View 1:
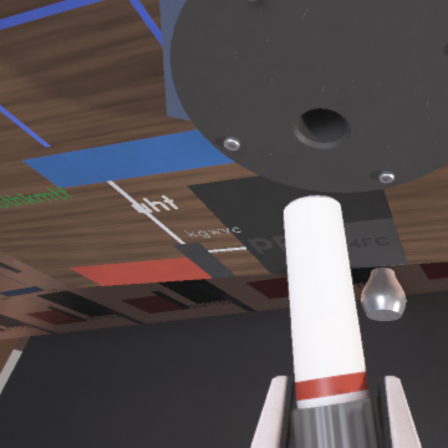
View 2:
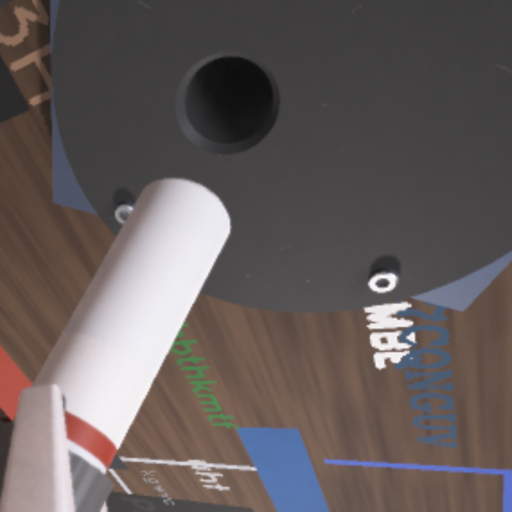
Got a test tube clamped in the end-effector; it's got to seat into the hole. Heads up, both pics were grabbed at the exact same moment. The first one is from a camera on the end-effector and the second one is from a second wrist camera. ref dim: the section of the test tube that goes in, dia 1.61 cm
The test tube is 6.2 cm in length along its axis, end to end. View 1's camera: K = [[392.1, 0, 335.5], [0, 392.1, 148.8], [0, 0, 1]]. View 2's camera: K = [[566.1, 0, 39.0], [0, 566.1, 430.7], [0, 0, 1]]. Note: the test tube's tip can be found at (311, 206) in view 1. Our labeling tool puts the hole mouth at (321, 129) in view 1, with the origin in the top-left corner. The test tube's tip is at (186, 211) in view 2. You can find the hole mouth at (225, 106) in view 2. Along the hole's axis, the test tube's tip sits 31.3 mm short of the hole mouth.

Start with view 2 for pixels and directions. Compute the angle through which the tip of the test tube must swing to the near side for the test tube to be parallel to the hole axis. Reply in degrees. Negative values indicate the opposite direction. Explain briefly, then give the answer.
Tip at (186, 211)
30 mm back along its center line: (104, 361)
If it were straight, that would be at (128, 346)
The difference has a component of 27.9 px to the far side
At about 3.9 px/mm, that's 27.9 / 3.9 = 7.2 mm
Its tail end leans asin(7.2 / 30) = 14° that way, so its tip points to the near side
=> -14

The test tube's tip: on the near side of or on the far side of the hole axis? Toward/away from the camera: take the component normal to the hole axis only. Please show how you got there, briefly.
View 2: tip at (186, 211), hole at (225, 106)
View 1: tip at (311, 206), hole at (321, 129)
Let g be the gap along the axis, d the offset away from view 2's camera, and s the offset to the right in view 2
s ≈ 1.0 mm
In view 2 it looks 15.6 mm out along the axis: 0.52 g + 0.85 d - 0.01 s = 15.6
In view 1 it looks 21.9 mm out along the axis: 0.73 g + 0.22 d - 0.65 s = 21.9
Solving: g = 31.1 mm, d = -0.7 mm
=> Near side

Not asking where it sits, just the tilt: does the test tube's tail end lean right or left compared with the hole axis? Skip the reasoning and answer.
Left
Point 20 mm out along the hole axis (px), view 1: (316, 177)
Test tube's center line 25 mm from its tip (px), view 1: (322, 299)
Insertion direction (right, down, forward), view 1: [0.05, -0.76, 0.65]
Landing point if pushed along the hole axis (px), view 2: (232, 104)
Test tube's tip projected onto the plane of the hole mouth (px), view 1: (320, 127)
